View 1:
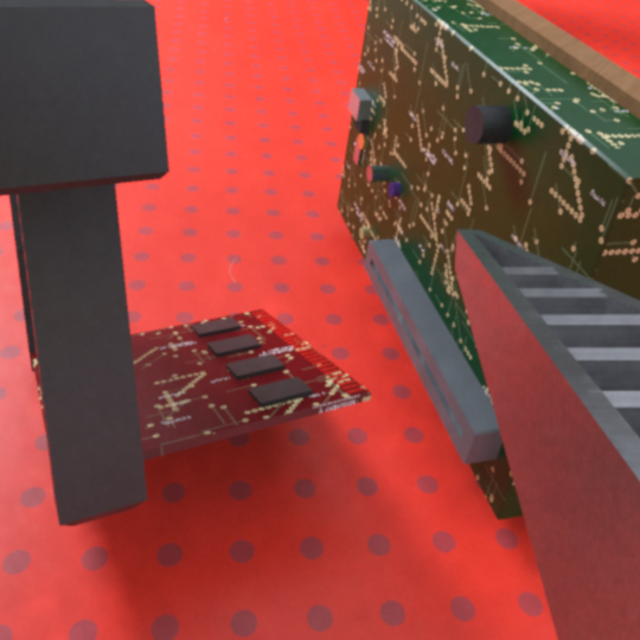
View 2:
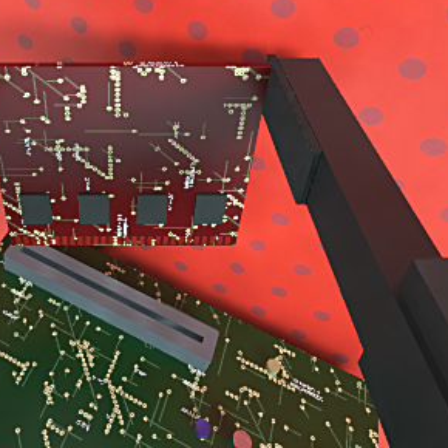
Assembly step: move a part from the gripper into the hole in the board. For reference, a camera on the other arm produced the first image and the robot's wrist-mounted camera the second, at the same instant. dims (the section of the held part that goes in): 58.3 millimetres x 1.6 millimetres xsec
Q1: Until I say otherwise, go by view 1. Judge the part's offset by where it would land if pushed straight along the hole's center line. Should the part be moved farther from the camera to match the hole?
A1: No
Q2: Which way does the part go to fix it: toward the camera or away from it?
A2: Toward the camera, 1.3 mm.
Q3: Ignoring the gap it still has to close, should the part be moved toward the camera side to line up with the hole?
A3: Yes
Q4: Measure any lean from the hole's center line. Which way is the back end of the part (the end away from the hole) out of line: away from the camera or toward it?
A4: Toward it
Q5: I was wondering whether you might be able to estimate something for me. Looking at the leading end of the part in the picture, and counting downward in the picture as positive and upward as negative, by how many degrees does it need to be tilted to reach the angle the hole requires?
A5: +7°
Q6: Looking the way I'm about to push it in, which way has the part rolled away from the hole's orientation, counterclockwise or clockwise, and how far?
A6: Counterclockwise, 23°.
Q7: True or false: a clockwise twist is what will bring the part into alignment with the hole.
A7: True
